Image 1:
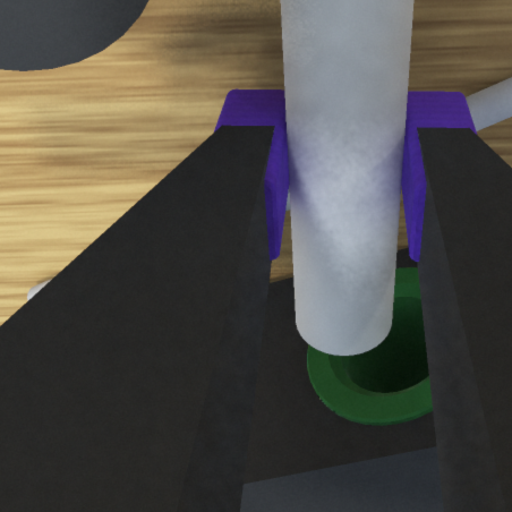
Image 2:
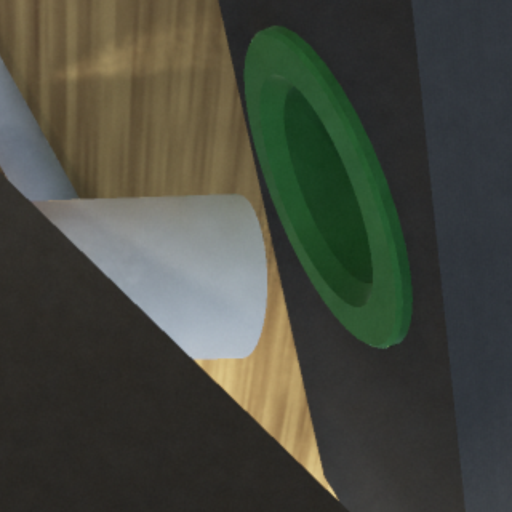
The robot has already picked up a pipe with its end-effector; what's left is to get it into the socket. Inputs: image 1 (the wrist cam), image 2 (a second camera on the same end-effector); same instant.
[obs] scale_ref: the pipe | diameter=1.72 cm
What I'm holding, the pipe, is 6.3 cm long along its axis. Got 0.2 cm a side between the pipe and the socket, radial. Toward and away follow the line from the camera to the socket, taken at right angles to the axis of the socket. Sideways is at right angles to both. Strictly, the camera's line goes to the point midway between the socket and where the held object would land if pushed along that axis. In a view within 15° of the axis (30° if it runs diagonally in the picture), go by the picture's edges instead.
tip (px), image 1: (344, 316)
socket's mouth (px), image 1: (390, 335)
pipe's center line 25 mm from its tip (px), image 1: (345, 205)
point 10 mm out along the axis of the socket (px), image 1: (374, 301)
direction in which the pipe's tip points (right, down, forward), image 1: [-0.01, 0.84, 0.54]
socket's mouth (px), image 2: (311, 191)
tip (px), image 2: (236, 275)
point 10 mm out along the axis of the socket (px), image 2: (215, 227)
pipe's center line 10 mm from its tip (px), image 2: (141, 279)
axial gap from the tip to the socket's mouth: 9.3 mm
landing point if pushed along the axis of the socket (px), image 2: (325, 244)
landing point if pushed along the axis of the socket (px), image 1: (360, 348)
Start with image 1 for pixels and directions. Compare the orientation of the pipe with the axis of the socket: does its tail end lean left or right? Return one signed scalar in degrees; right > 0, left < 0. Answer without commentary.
20
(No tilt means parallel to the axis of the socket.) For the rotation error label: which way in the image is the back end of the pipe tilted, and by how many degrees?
Right, 20°
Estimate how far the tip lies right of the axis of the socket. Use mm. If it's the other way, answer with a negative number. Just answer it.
-6.0
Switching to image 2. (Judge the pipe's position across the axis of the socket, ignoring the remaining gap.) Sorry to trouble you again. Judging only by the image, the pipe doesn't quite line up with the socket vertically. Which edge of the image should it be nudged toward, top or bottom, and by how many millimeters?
Top, 5.5 mm
